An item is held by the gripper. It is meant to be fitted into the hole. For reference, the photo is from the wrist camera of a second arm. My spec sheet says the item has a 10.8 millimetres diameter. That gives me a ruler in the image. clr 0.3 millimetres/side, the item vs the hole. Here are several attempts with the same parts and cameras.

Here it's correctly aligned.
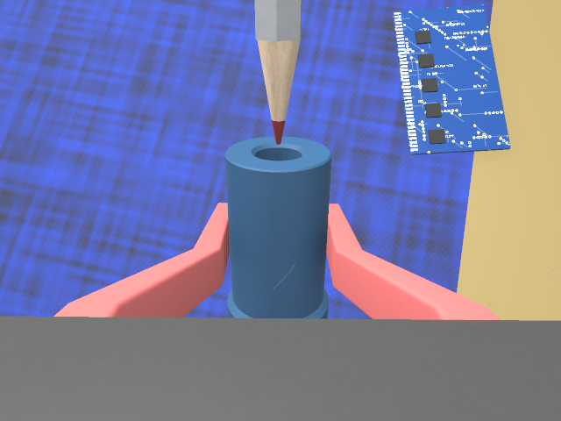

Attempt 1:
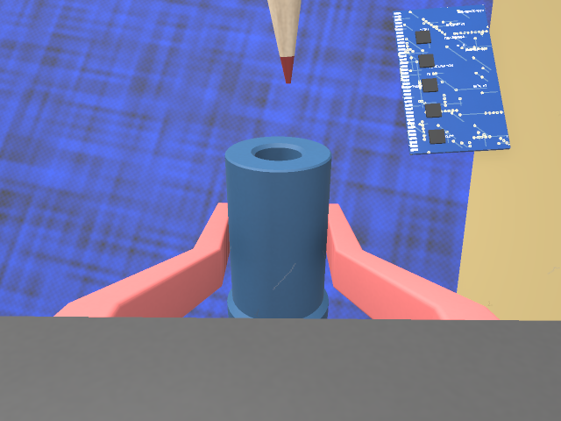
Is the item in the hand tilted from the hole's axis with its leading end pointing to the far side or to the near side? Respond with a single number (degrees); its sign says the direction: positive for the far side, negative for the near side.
-2

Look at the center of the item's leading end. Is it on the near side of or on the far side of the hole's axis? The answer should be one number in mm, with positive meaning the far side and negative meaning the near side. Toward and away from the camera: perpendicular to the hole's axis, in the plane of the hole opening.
0.5

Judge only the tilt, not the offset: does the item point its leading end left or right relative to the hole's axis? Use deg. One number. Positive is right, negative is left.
3

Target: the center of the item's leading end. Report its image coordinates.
(288, 83)

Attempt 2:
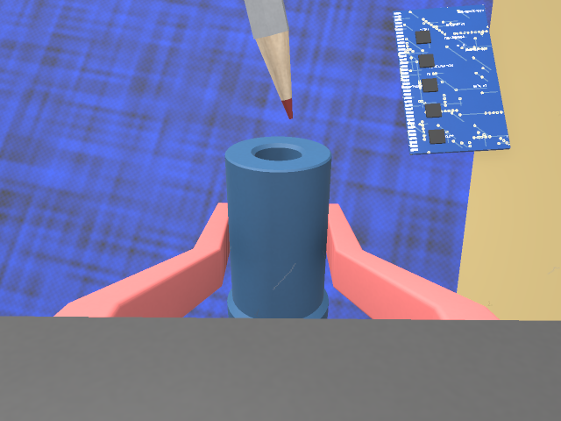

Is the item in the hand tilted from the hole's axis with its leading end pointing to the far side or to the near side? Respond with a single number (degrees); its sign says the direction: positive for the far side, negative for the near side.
-1

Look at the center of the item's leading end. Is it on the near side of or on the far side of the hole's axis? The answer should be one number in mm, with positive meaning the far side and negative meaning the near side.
25.5

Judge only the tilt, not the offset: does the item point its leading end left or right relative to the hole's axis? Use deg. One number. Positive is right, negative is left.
14

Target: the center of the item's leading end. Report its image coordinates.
(291, 118)
